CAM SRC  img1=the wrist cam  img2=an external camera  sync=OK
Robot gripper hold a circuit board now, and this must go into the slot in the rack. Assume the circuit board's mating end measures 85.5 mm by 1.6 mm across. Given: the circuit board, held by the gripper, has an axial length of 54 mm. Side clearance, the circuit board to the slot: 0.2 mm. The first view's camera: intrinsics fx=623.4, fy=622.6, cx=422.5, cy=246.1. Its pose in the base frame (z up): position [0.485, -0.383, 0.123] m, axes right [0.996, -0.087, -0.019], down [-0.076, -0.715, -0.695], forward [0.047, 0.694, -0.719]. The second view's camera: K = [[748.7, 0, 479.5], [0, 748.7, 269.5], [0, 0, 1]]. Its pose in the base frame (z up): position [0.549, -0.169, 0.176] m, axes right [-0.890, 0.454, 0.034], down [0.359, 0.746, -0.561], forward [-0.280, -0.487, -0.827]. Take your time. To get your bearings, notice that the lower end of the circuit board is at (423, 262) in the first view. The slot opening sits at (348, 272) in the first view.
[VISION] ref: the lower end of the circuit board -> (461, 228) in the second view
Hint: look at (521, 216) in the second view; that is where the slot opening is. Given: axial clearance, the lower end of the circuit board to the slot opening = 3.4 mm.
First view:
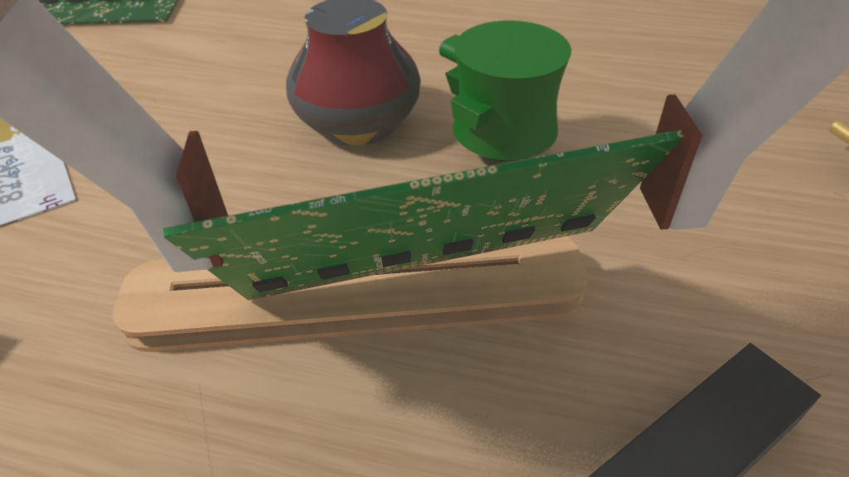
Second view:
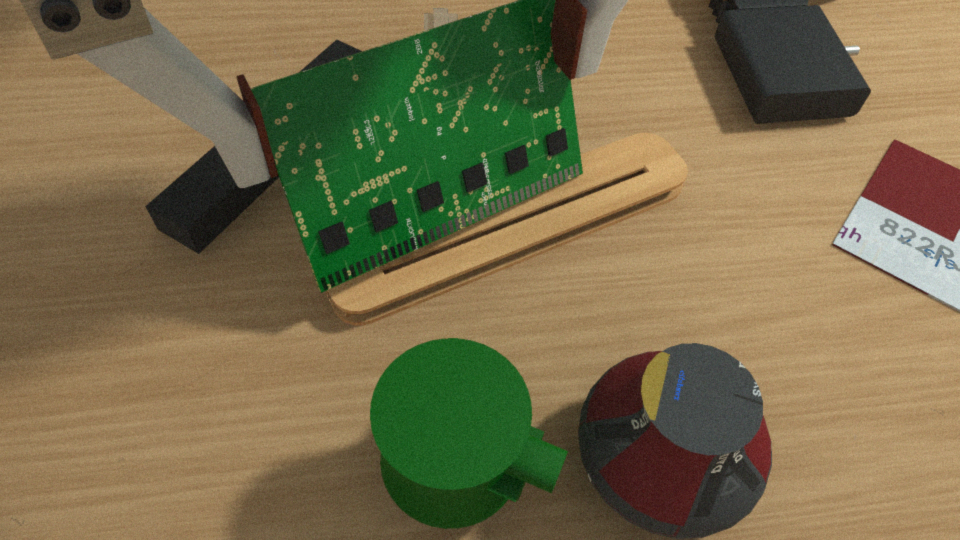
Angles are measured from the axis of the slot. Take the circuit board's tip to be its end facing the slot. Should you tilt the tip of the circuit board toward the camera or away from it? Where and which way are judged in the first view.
toward
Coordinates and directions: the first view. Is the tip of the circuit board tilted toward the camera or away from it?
away
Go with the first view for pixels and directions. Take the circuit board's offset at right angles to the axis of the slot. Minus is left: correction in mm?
-18.6 mm
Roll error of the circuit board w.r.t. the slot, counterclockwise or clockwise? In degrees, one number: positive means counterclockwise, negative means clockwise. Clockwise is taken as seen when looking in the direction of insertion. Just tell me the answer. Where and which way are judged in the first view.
7
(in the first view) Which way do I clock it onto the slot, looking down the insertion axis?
Clockwise
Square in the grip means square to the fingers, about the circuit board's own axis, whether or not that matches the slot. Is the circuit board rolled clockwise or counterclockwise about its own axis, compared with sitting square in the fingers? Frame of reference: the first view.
Counterclockwise
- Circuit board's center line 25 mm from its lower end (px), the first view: (426, 232)
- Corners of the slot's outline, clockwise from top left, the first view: (179, 282), (512, 256), (514, 262), (178, 288)
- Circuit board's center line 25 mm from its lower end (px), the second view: (441, 144)
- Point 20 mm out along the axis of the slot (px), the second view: (527, 170)
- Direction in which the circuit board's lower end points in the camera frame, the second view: [0.19, 0.85, 0.49]
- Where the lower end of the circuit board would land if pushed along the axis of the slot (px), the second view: (460, 235)
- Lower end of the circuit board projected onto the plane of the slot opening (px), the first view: (423, 271)
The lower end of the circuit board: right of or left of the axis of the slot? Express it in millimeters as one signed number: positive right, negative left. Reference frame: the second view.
-16.8
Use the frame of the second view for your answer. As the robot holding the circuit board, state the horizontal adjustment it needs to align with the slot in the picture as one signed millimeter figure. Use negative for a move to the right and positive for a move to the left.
-16.8 mm
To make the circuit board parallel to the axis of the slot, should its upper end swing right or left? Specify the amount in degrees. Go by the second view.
14° right
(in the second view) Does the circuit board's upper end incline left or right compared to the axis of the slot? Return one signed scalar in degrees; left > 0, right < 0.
14
